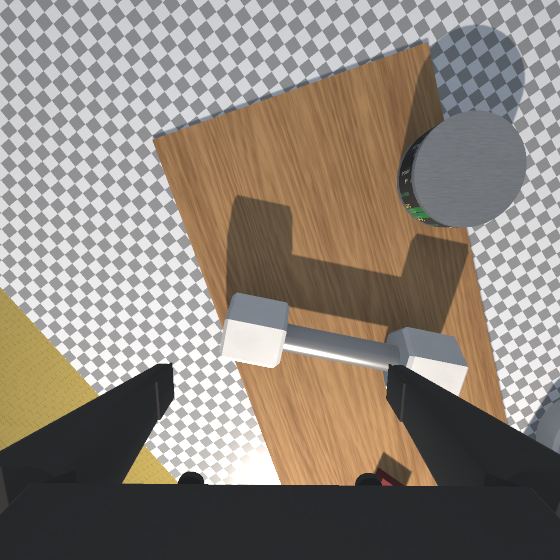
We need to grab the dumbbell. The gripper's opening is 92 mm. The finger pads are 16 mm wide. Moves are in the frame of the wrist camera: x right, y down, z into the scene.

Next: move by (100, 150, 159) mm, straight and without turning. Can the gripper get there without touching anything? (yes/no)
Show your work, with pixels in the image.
Path of the gripper's tip: (280, 380) to (383, 480)
Height above the table: 155 mm to 25 mm
Nothing is in the way.
Answer: yes

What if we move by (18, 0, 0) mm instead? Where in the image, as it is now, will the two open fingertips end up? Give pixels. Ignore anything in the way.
(214, 380) and (427, 381)

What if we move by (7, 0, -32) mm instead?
(158, 413) and (443, 415)
